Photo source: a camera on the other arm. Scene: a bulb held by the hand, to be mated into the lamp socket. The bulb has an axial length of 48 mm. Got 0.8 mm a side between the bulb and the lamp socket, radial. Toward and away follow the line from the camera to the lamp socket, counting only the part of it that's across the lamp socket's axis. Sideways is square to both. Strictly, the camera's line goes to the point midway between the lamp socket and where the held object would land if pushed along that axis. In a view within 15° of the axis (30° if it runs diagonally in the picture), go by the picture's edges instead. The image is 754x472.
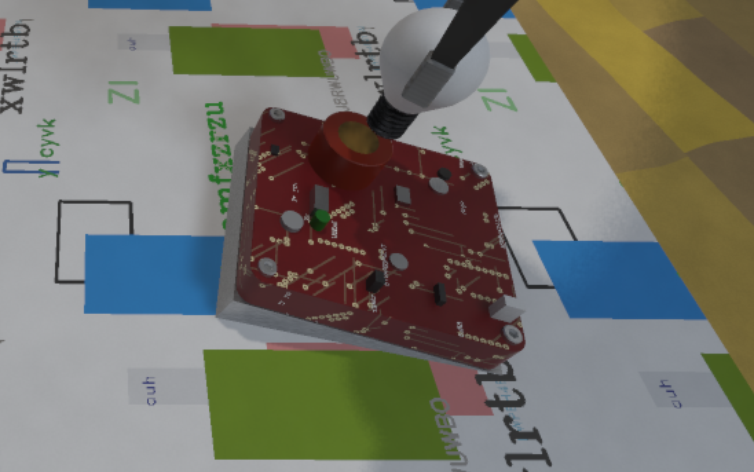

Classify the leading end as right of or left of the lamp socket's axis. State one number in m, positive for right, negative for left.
+0.0050
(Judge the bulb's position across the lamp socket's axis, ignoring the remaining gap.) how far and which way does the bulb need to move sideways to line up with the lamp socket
5.0 mm left
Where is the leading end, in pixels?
(384, 125)
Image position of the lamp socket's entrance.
(358, 137)
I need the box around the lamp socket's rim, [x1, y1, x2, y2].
[338, 121, 378, 153]
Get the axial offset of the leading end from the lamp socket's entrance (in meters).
0.0099 m
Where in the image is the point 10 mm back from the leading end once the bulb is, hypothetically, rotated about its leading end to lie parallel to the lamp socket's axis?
(398, 106)
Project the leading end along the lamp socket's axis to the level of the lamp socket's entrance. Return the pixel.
(371, 143)
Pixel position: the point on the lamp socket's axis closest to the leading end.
(371, 119)
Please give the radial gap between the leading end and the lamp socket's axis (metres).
0.0051 m
